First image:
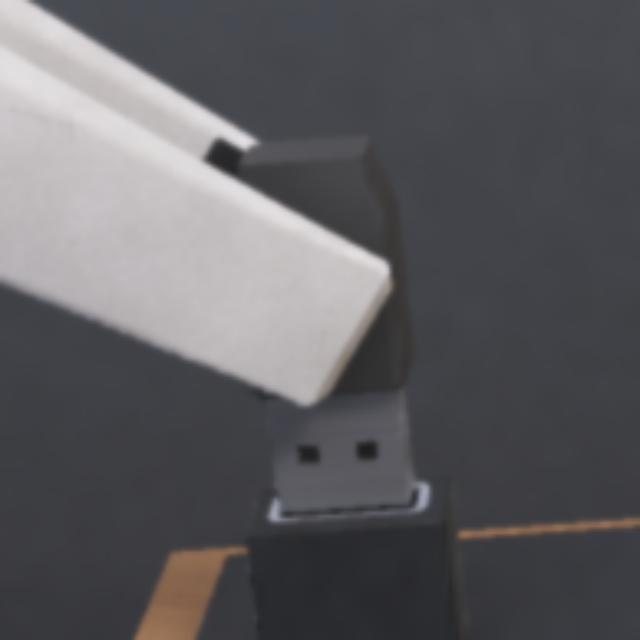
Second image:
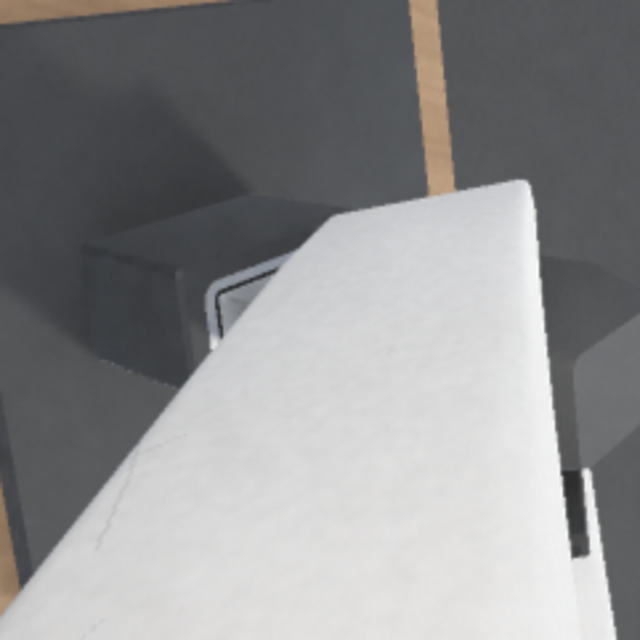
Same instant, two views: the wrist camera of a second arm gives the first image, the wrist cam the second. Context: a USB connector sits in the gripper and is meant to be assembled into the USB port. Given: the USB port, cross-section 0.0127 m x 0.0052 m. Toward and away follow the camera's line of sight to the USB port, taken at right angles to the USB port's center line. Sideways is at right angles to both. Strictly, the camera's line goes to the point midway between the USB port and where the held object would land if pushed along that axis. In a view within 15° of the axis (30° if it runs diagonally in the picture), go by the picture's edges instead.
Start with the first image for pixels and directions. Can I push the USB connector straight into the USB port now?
Yes. It's lined up and straight, so push it straight in.

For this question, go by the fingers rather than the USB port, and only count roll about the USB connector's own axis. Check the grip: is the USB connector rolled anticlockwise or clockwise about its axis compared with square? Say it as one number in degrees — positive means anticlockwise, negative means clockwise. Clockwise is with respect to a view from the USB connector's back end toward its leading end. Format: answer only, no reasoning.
-12

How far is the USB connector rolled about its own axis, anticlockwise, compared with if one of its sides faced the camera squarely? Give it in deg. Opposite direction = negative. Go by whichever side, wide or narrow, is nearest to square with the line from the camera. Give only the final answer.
-9
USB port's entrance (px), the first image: (350,502)
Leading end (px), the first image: (347,500)
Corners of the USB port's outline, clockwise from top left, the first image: (284,496), (421,486), (416,508), (277,518)
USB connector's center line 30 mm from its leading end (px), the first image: (309,187)
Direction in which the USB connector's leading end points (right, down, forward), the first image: [0.06, 0.94, 0.34]
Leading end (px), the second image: (282,296)
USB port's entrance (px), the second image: (283,296)
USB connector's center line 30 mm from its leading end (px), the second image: (579,369)
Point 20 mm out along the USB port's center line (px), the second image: (461,340)
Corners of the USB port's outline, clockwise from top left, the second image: (213,292), (337,244), (344,299), (221,354)
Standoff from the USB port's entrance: 0.2 mm
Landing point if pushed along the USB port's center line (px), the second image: (281,296)
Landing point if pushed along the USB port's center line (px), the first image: (347,502)
